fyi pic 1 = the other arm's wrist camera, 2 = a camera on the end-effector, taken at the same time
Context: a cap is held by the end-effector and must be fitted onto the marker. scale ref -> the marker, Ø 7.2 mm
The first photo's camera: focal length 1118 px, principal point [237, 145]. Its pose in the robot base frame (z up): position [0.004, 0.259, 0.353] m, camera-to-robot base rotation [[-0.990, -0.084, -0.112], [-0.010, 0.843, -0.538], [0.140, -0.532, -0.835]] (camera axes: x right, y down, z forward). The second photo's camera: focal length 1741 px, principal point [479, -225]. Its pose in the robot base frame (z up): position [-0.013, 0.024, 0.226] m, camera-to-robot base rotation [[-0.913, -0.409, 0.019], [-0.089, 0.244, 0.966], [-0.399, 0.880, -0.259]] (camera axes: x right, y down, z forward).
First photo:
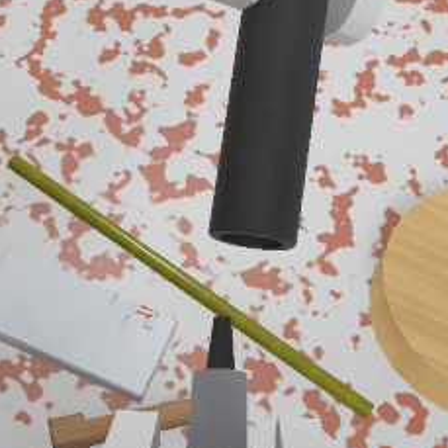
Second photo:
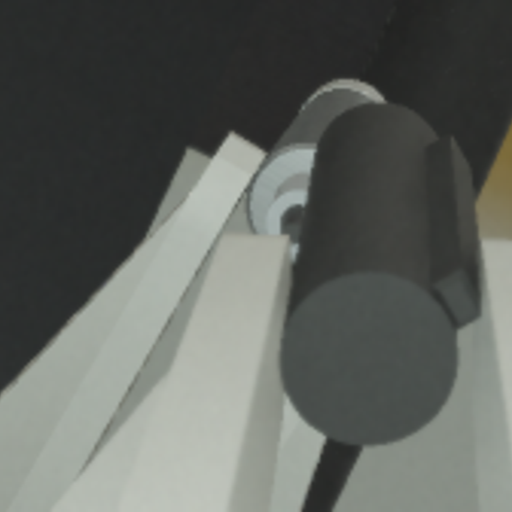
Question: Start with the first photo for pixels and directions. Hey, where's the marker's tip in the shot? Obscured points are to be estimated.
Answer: [222, 317]

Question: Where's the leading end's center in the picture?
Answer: [251, 241]

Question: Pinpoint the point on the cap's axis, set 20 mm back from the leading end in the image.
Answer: [271, 101]

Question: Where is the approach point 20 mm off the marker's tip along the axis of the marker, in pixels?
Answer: [229, 162]

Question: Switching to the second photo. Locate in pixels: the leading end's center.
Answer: [378, 165]

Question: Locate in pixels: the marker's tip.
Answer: [291, 234]

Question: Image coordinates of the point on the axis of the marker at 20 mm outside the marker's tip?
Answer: [269, 277]

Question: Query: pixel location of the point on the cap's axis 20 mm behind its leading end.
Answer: [375, 240]

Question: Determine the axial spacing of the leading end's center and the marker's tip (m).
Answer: 0.0134

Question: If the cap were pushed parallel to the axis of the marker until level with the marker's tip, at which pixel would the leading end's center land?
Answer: [384, 145]

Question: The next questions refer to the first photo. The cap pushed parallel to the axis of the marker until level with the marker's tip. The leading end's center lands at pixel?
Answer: [248, 340]

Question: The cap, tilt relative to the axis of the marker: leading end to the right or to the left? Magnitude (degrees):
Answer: 6 degrees left

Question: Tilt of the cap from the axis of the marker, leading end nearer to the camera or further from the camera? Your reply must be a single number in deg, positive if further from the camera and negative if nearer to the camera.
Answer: 7

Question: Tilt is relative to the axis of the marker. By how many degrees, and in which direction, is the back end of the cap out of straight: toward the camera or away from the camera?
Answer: 7°, toward the camera

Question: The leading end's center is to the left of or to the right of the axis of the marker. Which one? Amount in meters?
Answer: 0.0033 m right

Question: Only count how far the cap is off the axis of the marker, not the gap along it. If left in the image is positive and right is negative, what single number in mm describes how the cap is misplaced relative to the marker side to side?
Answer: -3.3 mm

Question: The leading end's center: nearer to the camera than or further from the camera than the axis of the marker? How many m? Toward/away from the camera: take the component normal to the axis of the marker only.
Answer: 0.0122 m further
